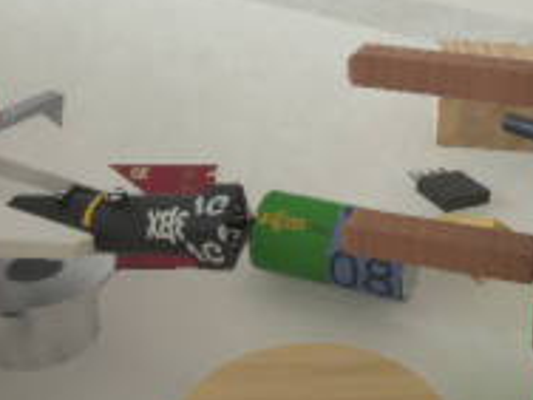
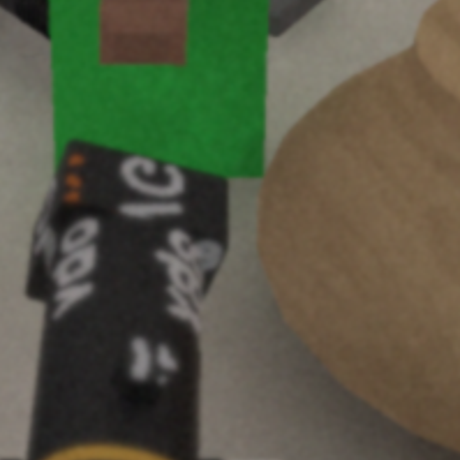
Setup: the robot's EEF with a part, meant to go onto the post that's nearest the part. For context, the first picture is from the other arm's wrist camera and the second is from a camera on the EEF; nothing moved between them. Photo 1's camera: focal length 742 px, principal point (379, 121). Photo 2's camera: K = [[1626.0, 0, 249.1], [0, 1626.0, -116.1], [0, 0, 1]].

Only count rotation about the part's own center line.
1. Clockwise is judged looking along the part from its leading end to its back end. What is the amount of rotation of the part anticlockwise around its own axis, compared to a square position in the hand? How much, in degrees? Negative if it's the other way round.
18.3
